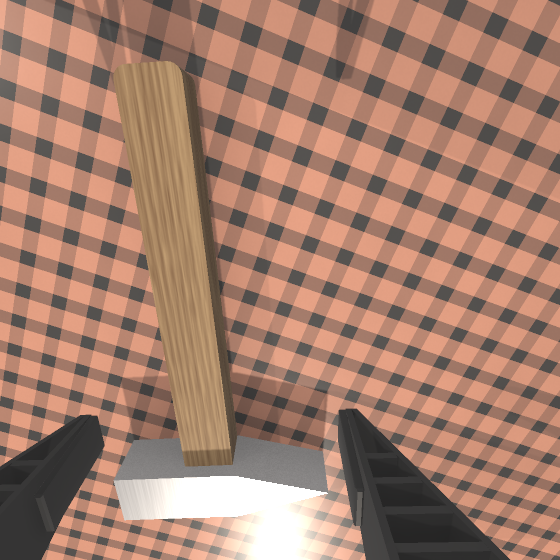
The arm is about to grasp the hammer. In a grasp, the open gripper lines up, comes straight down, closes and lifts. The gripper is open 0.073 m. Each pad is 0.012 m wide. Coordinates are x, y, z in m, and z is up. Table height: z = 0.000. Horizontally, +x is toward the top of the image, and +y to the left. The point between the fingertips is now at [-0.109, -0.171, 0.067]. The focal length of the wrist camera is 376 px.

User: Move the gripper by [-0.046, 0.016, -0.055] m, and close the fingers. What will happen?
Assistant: It's held firmly, and lifts cleanly.
